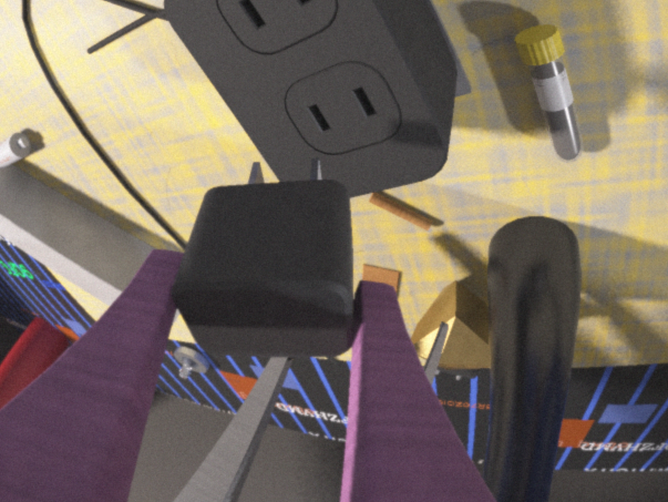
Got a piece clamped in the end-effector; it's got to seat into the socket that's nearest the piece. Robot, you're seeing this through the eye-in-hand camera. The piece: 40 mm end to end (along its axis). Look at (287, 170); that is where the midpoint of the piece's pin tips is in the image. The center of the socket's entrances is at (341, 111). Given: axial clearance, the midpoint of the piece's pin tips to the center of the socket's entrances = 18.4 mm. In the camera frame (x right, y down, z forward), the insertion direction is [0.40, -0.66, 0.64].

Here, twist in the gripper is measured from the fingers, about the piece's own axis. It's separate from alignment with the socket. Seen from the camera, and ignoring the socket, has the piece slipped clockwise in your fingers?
No
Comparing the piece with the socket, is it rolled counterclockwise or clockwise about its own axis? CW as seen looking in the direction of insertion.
clockwise
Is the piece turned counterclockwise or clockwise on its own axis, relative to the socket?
clockwise
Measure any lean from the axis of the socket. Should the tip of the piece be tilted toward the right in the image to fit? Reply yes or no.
yes
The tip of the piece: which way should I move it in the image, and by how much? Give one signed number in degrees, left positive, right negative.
-13.5°
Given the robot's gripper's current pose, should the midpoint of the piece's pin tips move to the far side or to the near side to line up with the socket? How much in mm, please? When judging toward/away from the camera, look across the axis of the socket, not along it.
near side, 8.1 mm
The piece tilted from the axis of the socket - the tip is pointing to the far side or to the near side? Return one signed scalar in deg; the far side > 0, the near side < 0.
8.6
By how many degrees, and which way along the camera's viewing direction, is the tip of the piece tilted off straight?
8.6° away from the camera
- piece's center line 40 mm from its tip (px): (264, 325)
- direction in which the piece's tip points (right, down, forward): [0.14, -0.67, 0.73]
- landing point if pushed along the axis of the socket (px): (314, 127)
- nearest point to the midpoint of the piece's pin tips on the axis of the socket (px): (317, 154)
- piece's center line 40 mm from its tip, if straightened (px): (199, 317)
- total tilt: 16.0 degrees
